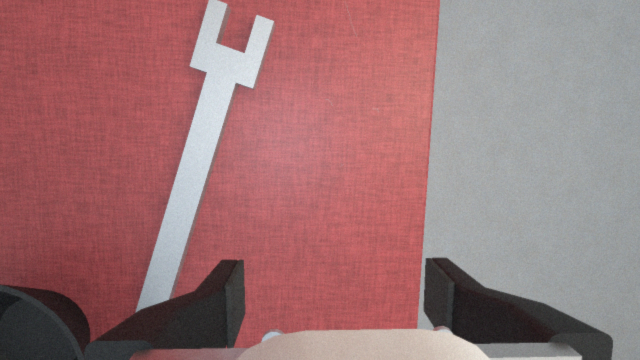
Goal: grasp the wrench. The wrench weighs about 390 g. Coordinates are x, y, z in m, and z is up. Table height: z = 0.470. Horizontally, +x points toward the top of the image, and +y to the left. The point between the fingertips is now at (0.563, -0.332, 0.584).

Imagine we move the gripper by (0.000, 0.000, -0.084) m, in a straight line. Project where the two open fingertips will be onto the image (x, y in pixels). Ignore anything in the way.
(268, 227) and (380, 226)

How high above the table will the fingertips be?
0.030 m

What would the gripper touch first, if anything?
Nothing
